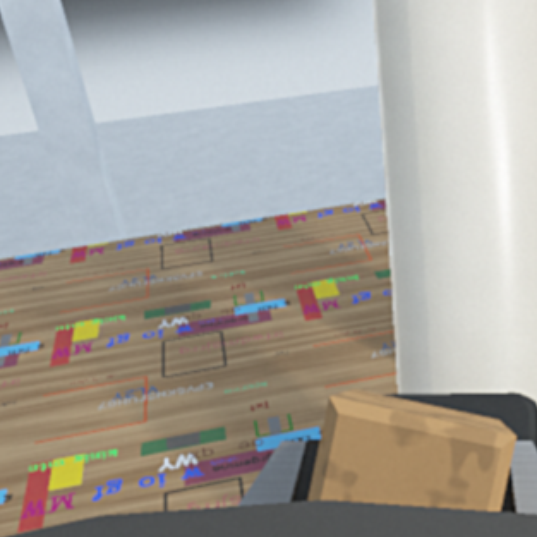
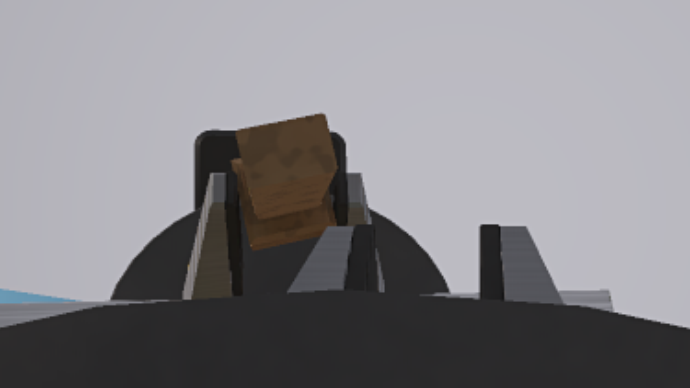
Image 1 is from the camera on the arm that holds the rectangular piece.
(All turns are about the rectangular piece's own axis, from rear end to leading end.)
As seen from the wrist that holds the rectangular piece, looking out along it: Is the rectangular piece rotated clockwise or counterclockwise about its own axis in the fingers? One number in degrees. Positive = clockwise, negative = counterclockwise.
12.1
